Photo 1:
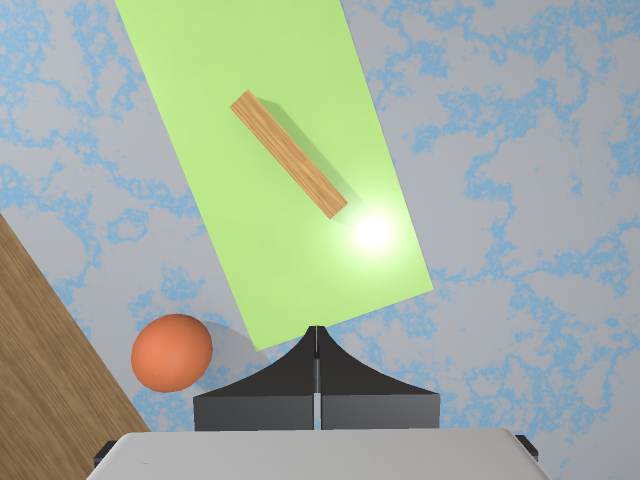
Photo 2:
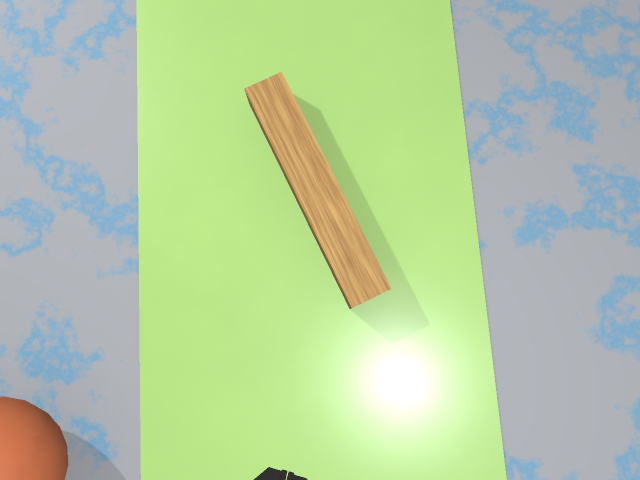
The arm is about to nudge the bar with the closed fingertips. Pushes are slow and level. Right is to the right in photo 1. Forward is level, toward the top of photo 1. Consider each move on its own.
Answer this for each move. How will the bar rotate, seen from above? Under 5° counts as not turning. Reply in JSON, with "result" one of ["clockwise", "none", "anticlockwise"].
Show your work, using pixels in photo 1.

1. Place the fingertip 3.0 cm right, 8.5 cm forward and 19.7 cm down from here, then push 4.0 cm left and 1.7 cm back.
Center of mass: (290, 157)
Path: (345, 178) to (306, 194)
Looking along the push, its line passes 4.0 cm left of the center of mass.
Pushing on the left turns it clockwise.
Answer: {"result": "clockwise"}

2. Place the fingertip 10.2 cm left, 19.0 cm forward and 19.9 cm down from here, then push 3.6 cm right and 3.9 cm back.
Center of mass: (290, 157)
Path: (211, 68) to (249, 110)
Looking along the push, its line passes 0.1 cm left of the center of mass.
That leaves almost no lever to turn it.
Answer: {"result": "none"}

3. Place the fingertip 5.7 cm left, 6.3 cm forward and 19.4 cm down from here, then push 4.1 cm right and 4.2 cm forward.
Center of mass: (290, 157)
Path: (260, 199) to (300, 156)
Looking along the push, its line passes 0.7 cm right of the center of mass.
Pushing on the right turns it counterclockwise.
Answer: {"result": "anticlockwise"}

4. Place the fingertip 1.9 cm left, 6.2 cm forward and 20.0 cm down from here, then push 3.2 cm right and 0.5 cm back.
Center of mass: (290, 157)
Path: (297, 201) to (328, 206)
Looking along the push, its line passes 4.2 cm right of the center of mass.
Pushing on the right turns it counterclockwise.
Answer: {"result": "anticlockwise"}

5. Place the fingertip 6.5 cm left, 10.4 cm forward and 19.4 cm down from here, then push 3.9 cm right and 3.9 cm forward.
Center of mass: (290, 157)
Path: (250, 158) to (290, 117)
Looking along the push, its line passes 2.7 cm left of the center of mass.
Pushing on the left turns it clockwise.
Answer: {"result": "clockwise"}
